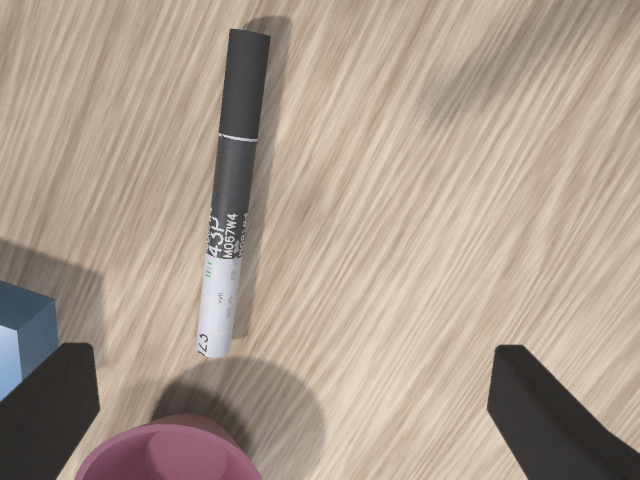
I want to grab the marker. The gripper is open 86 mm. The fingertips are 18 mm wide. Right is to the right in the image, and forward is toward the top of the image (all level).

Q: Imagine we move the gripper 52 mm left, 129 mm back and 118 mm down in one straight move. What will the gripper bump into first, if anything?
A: The bowl
